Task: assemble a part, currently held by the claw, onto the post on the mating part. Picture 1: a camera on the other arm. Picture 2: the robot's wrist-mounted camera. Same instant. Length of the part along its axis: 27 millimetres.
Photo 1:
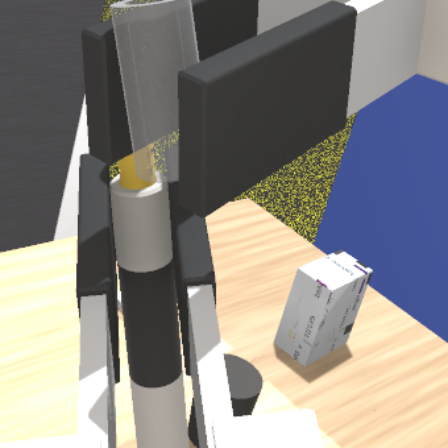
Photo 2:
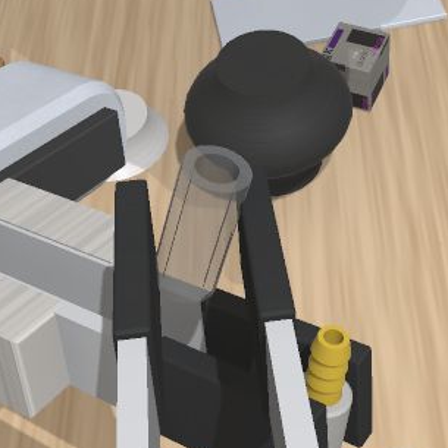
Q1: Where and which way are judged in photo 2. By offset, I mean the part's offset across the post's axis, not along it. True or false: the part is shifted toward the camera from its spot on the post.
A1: False
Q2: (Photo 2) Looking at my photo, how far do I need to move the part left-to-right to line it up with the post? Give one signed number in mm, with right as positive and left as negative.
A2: +28.4 mm
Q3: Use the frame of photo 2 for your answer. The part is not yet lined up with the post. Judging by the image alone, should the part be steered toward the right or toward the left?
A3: Toward the right
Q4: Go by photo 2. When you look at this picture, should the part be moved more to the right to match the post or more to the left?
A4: right
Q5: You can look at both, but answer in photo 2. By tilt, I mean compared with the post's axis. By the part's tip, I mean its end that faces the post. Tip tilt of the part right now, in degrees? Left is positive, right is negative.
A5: +9°
